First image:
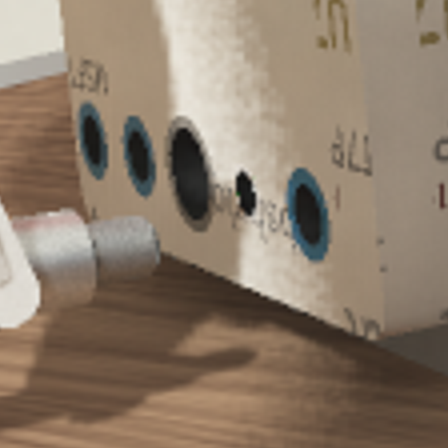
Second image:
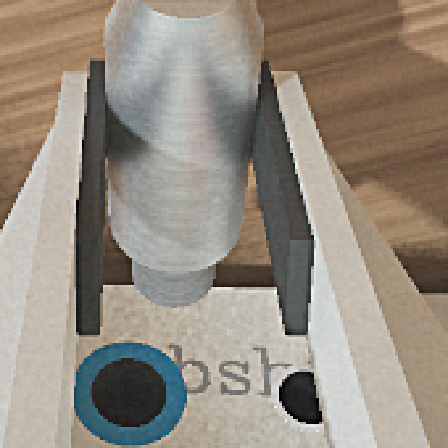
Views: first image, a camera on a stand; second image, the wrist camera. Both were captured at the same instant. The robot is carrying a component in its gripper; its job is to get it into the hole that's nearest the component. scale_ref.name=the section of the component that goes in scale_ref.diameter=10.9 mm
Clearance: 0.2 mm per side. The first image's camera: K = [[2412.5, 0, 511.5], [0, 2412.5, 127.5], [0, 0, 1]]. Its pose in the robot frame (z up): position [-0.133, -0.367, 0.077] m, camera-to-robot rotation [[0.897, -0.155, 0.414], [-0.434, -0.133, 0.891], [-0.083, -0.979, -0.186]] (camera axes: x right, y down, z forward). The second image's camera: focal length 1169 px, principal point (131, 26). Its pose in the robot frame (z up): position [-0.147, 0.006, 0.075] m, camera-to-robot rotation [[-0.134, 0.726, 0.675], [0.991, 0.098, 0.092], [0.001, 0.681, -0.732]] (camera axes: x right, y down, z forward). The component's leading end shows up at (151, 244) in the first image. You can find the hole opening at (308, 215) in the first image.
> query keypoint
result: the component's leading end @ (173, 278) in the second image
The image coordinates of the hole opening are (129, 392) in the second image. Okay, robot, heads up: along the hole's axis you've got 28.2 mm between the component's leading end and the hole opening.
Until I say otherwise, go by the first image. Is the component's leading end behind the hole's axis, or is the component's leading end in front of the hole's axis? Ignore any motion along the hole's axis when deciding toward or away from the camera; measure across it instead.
Behind

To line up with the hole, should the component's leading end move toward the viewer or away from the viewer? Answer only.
Toward

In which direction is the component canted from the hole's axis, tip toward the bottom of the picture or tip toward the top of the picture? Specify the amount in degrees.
Down, 1°
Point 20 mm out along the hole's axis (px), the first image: (204, 236)
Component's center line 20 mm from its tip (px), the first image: (42, 263)
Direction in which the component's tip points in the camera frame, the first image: [0.83, -0.13, 0.54]
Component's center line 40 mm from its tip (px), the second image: (182, 72)
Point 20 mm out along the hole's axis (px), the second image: (136, 316)
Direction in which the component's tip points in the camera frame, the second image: [0.00, 0.71, 0.71]
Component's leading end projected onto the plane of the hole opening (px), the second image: (158, 389)
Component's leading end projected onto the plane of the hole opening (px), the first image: (297, 214)

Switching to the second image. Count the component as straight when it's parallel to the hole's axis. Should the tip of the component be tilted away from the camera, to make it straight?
No

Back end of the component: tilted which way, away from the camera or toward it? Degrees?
Toward the camera, 2°
